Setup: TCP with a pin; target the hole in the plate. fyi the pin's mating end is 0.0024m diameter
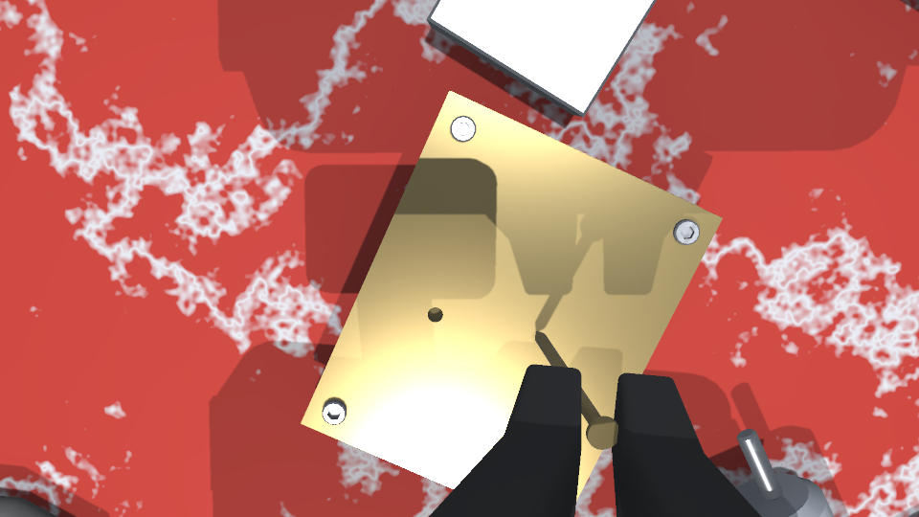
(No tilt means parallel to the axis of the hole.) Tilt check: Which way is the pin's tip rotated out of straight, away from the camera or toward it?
The tip is rotated 6° toward the camera.
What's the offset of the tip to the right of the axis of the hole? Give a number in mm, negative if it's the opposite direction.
20.4
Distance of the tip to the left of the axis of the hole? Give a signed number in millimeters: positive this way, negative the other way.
-20.4
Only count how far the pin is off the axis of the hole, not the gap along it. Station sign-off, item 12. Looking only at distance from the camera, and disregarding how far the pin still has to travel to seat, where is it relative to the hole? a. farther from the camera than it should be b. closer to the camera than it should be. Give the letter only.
a
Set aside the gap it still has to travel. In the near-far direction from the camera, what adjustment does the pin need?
Move it nearer the camera.
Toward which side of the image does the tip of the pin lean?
Left
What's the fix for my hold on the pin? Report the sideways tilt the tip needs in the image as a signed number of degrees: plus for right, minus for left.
9°
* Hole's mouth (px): [435, 314]
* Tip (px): [536, 331]
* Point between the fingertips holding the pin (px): [596, 409]
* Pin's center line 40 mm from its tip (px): [593, 418]
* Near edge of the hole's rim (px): [434, 307]
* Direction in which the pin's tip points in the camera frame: [-0.15, -0.27, 0.95]
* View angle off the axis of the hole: 15°
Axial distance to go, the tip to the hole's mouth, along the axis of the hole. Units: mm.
Unclear from nearly end-on: roughly 0 to 3 mm. A look from the side would help.
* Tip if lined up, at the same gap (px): [435, 315]
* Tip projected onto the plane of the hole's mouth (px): [536, 331]
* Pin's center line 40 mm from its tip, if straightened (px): [555, 399]
